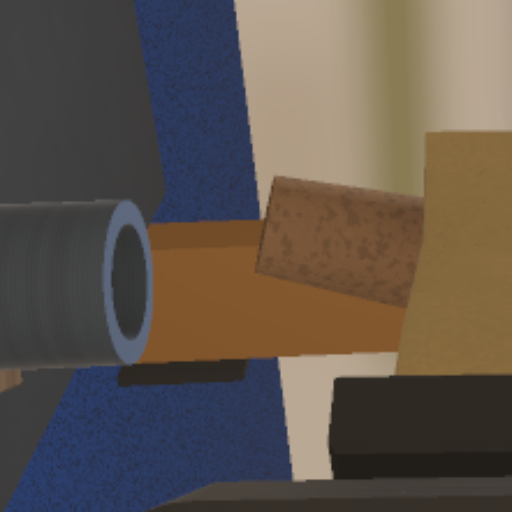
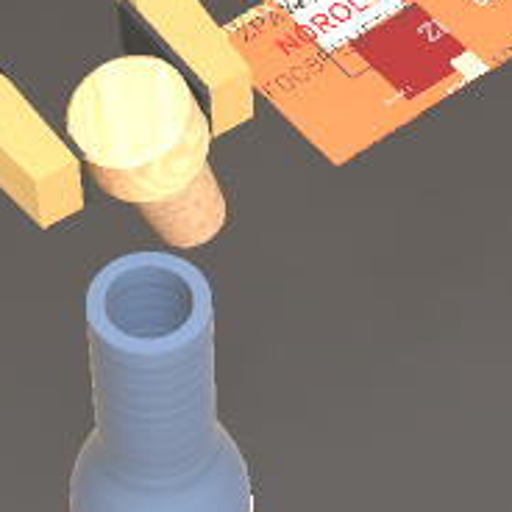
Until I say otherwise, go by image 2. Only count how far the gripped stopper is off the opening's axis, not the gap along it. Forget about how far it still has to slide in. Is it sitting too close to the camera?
No
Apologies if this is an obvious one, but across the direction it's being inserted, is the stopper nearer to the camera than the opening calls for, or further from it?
further
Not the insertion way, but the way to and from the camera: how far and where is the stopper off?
5 mm too far from the camera
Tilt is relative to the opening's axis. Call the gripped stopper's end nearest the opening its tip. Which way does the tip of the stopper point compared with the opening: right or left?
Right
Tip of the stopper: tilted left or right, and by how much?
Right by 14.7°
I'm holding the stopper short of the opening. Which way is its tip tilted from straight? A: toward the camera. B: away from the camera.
B
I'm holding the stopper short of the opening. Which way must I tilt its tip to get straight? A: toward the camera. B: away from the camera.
A
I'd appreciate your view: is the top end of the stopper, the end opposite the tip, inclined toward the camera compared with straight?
Yes
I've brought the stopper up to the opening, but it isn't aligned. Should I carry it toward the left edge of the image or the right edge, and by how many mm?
The left edge, 9 mm
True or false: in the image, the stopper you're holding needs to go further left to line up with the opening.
True
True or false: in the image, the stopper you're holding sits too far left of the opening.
False
